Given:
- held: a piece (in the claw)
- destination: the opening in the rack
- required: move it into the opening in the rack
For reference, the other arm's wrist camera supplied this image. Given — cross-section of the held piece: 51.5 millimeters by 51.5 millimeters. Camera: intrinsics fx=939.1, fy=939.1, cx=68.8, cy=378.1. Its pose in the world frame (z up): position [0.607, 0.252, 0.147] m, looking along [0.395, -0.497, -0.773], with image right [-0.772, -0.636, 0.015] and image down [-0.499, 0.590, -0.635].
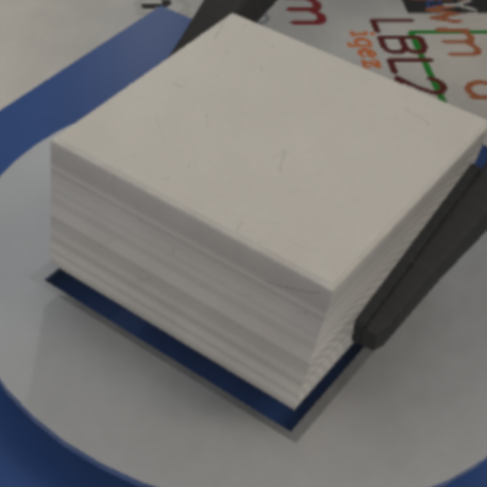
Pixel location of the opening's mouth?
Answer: (244, 267)

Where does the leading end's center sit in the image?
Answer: (247, 255)

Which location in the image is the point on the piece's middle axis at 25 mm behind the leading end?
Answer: (271, 143)

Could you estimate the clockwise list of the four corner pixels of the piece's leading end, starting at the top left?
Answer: (55, 264), (212, 138), (434, 246), (292, 407)

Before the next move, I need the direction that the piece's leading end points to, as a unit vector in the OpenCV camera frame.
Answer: [-0.01, 0.63, 0.77]

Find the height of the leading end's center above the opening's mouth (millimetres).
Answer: 2.9 mm

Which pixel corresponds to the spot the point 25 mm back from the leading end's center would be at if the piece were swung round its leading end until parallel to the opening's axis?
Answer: (271, 143)

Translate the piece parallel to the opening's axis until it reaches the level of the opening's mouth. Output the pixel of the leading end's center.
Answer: (244, 267)

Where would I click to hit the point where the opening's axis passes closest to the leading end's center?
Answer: (247, 255)

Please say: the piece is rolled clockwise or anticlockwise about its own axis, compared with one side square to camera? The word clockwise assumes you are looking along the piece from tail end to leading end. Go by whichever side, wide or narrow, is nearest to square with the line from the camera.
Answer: Clockwise

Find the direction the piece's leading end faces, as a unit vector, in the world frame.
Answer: [0.00, 0.00, -1.00]

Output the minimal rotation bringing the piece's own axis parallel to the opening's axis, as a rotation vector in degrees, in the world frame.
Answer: [0, 0, 0]

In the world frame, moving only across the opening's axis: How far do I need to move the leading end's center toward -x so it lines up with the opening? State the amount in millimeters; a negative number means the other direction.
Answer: 0.0

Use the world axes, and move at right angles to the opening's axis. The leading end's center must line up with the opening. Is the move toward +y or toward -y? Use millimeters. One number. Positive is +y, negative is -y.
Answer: 0.0

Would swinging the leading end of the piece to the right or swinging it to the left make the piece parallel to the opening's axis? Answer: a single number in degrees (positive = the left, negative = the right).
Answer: 0

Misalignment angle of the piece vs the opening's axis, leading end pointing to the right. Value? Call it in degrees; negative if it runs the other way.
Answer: 0

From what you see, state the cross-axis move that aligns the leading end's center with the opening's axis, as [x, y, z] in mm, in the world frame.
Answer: [0.0, 0.0, 0.0]
